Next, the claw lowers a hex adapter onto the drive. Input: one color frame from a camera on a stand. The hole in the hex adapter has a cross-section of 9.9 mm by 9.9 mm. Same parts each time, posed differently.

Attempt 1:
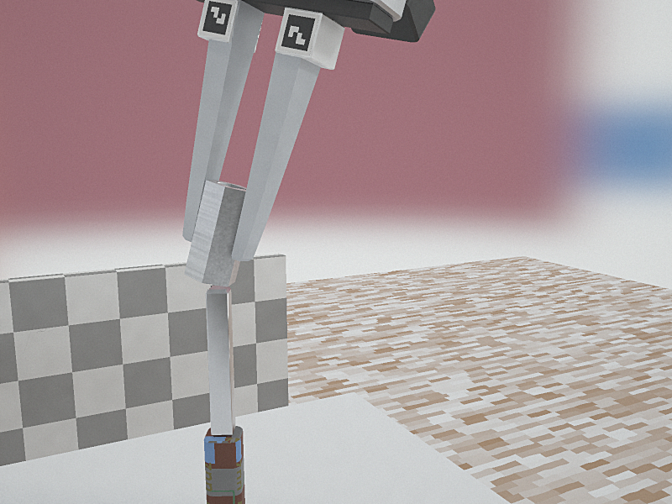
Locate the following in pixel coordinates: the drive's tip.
[218, 287]

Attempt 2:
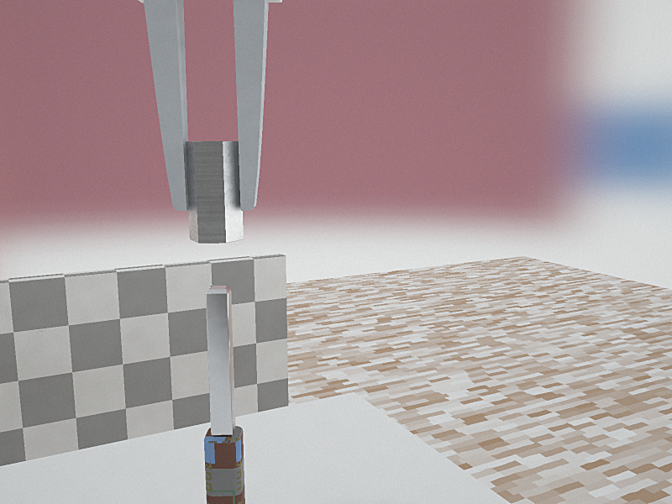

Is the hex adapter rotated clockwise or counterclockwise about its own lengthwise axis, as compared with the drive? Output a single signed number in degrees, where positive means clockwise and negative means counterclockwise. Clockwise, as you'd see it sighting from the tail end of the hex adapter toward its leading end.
0

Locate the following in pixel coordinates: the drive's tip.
[218, 287]

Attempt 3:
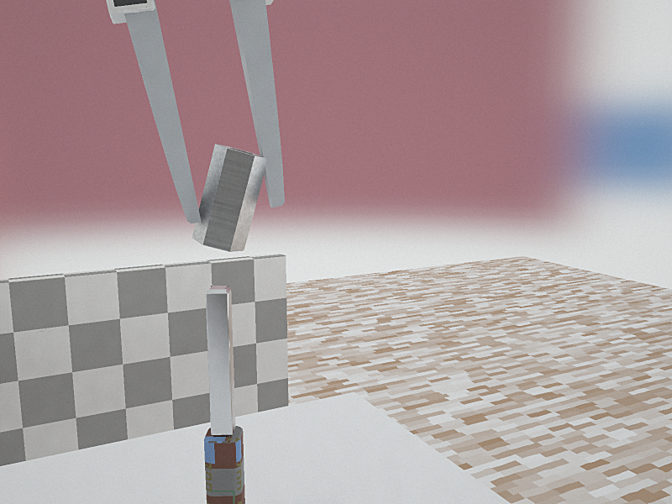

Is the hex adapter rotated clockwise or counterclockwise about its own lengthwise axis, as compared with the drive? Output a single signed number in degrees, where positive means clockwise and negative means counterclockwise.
-6

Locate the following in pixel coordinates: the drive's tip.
[218, 287]

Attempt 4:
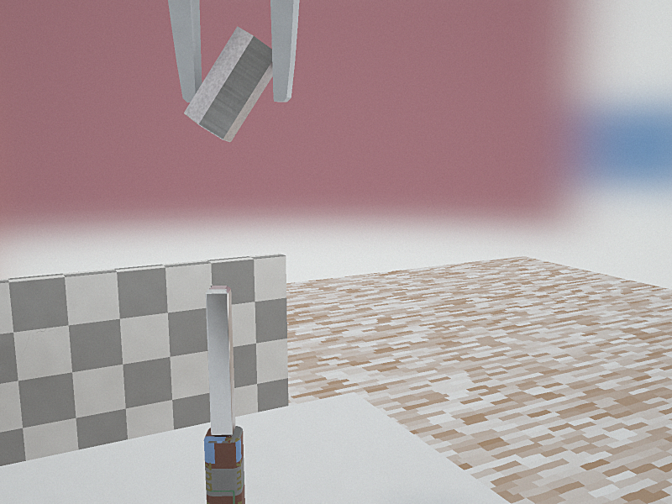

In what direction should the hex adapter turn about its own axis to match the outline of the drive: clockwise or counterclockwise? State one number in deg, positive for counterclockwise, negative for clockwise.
-21

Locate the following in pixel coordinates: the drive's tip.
[218, 287]

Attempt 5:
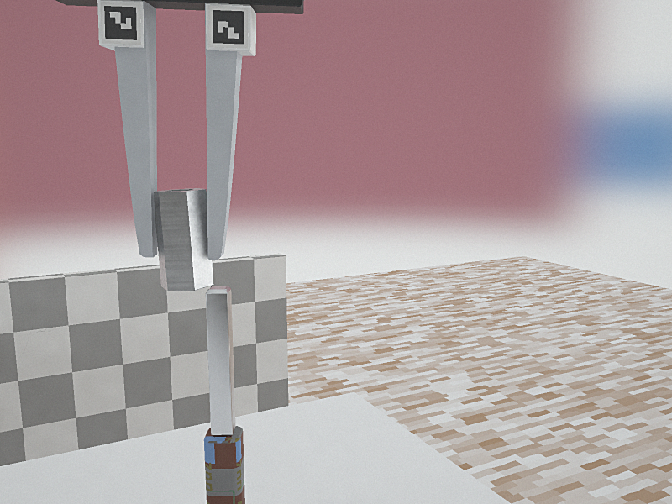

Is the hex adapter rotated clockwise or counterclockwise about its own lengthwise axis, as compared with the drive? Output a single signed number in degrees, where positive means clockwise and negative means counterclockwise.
+2

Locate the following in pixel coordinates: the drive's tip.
[218, 287]

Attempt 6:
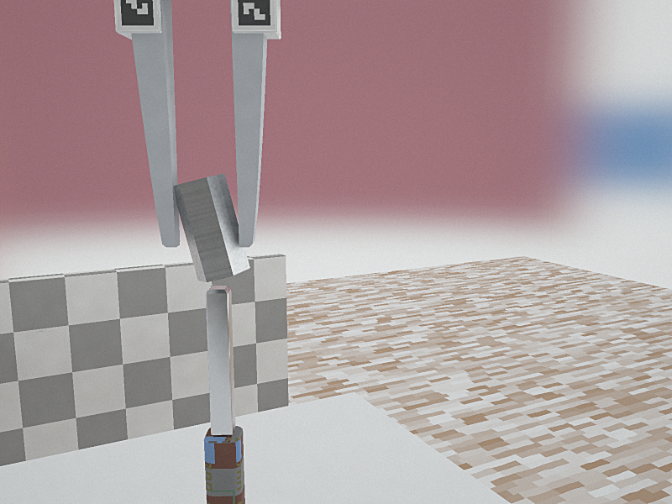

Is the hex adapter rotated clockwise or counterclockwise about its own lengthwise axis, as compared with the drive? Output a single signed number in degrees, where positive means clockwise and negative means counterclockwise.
0

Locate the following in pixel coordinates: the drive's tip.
[218, 287]

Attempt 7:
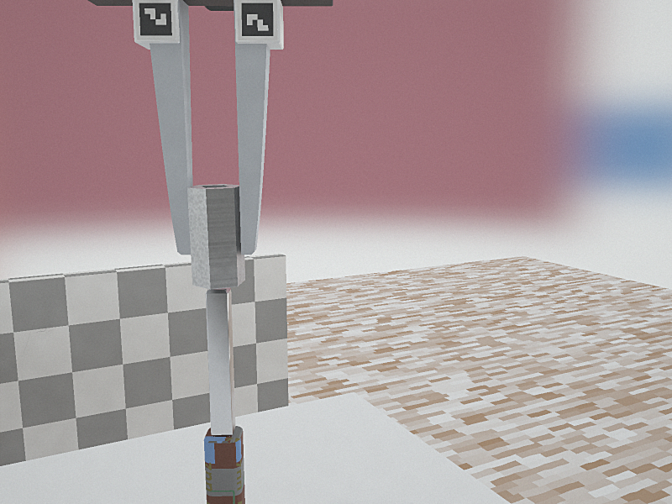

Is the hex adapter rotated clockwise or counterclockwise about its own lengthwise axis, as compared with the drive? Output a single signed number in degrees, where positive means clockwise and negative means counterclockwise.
-21

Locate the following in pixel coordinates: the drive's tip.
[218, 287]

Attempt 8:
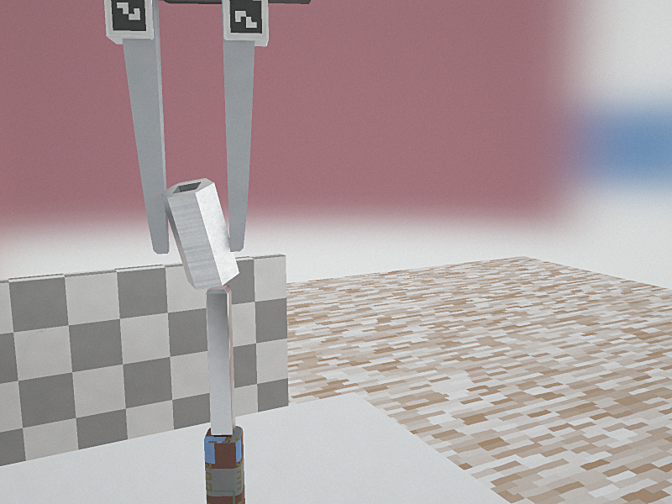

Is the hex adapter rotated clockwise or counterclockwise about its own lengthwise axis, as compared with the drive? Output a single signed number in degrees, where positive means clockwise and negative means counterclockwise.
+3

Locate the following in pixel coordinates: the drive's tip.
[218, 287]
